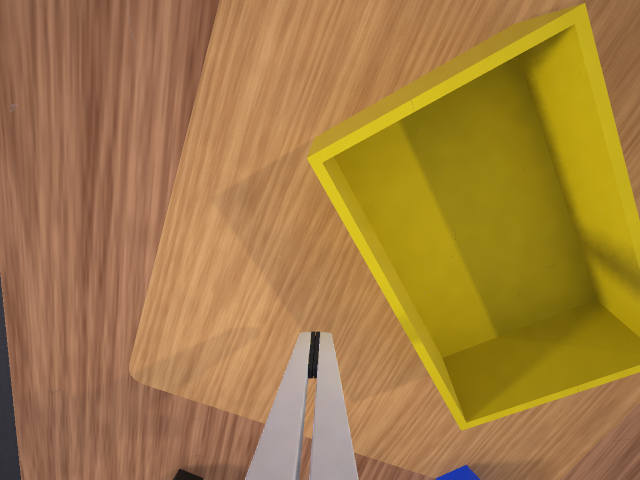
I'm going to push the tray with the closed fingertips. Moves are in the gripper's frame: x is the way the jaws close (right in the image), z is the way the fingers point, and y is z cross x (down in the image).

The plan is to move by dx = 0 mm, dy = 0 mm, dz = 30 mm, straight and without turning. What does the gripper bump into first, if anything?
Nothing
